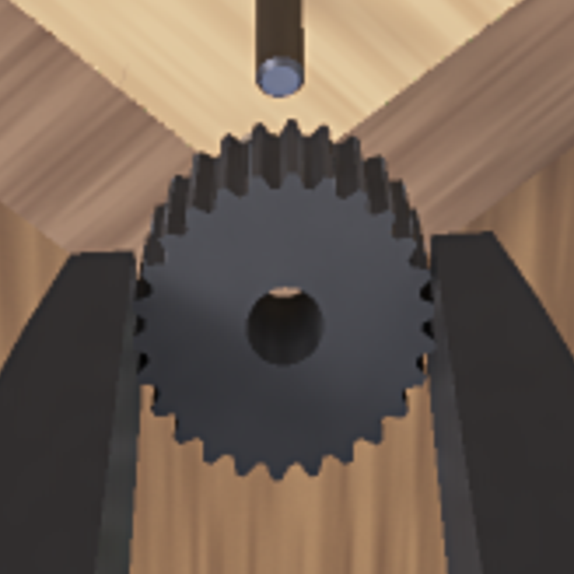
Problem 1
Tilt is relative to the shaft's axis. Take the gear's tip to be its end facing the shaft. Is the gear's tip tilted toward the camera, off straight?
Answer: No.

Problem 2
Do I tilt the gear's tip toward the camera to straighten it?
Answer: Yes.

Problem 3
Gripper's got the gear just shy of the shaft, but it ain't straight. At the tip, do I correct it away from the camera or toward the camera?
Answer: Toward

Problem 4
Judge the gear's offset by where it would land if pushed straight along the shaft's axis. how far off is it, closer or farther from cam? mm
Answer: farther, 3.6 mm

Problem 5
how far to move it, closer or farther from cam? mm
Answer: closer, 3.6 mm

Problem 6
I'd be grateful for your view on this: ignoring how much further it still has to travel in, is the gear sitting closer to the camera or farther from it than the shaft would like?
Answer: farther
